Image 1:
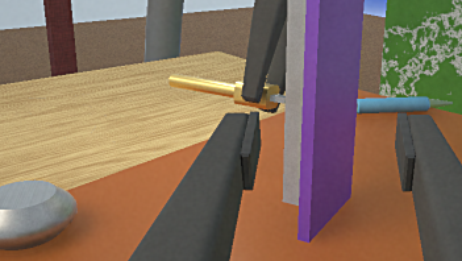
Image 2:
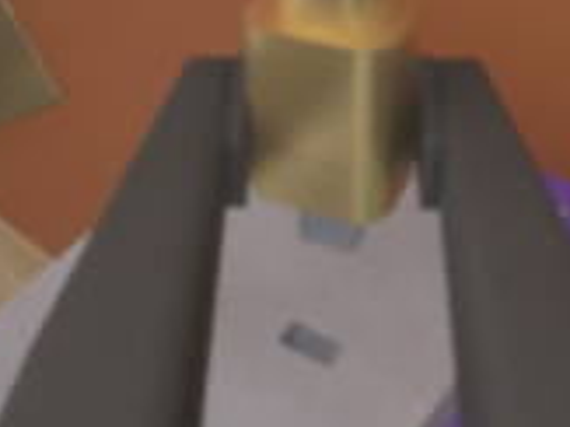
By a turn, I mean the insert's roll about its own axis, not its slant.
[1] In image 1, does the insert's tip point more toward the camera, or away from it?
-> Toward
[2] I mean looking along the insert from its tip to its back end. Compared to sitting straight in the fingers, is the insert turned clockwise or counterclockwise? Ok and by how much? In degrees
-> Counterclockwise, 22°
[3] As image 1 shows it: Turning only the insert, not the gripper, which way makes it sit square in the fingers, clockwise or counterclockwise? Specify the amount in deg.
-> Clockwise, 22°
